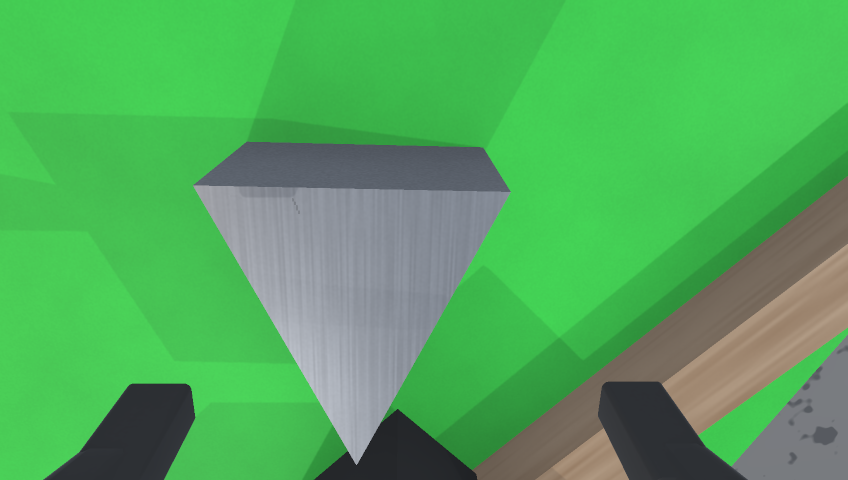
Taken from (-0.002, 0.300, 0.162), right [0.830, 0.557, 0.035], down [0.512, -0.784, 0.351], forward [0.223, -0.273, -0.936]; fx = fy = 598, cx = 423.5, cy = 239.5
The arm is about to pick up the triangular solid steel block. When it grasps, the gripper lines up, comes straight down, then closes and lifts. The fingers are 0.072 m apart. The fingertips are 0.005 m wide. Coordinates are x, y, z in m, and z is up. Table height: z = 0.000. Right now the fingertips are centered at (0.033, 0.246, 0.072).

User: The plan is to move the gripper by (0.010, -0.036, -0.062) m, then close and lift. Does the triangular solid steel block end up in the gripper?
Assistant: No.

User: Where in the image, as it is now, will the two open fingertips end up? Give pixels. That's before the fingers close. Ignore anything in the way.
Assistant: (239, 377) and (483, 376)

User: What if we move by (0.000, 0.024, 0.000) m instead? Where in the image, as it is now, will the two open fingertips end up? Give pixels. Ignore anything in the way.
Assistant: (259, 295) and (689, 296)

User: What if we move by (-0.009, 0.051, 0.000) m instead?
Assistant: (295, 131) and (766, 137)

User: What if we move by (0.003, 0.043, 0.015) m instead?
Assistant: (320, 253) and (844, 255)

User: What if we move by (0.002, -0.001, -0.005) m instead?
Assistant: (209, 394) and (595, 392)

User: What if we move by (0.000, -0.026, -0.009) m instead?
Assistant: (150, 465) and (506, 462)

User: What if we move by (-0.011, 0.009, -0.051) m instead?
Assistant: (236, 230) and (525, 232)
